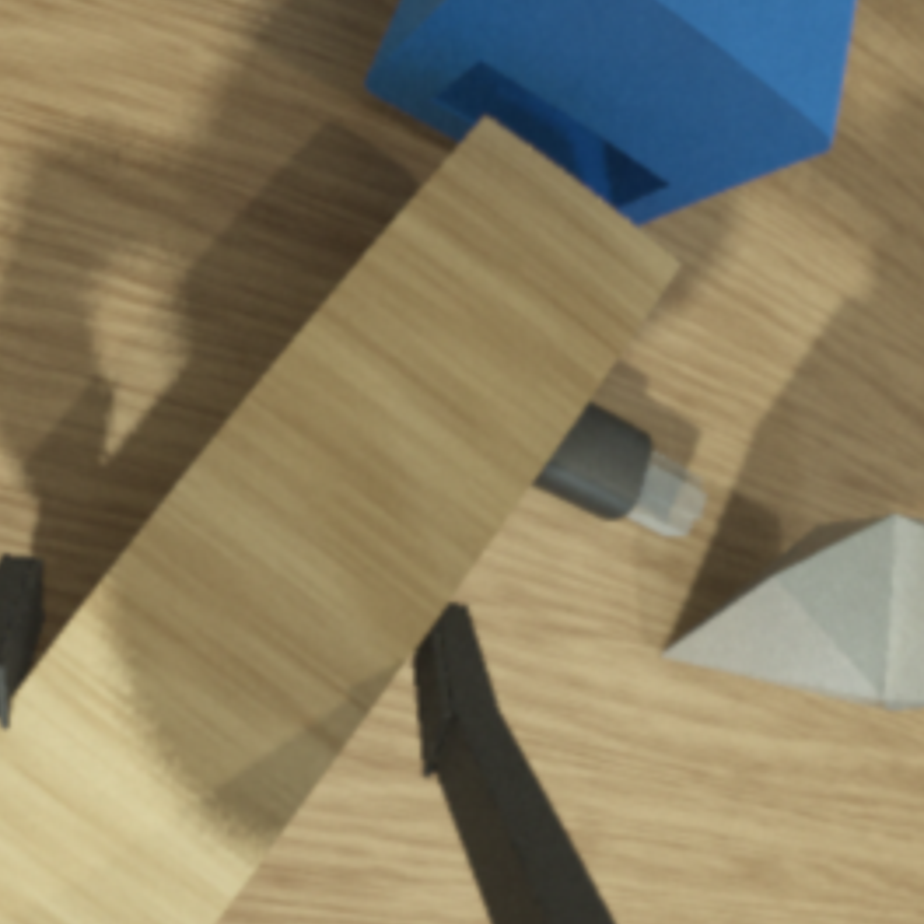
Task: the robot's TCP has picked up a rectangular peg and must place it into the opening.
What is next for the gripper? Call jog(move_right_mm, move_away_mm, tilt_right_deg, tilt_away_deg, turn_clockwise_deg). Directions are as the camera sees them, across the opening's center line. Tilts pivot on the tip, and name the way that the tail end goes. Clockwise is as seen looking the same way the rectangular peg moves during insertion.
jog(-6.3, 0.1, 15, 7, 16)
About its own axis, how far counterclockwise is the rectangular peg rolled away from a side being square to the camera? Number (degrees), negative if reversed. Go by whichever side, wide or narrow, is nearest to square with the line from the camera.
+0.4
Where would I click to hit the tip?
[569, 207]
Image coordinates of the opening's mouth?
[551, 140]
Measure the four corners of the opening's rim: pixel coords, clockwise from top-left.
[431, 100], [479, 60], [671, 185], [612, 211]
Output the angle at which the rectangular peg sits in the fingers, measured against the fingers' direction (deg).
51.2°
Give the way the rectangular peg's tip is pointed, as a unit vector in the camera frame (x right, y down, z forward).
[0.59, -0.80, 0.12]
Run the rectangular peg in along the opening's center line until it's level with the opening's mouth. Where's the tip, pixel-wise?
[588, 152]
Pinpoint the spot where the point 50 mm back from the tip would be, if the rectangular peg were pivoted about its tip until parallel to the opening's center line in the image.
[475, 483]
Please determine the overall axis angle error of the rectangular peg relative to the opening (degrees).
16.7°
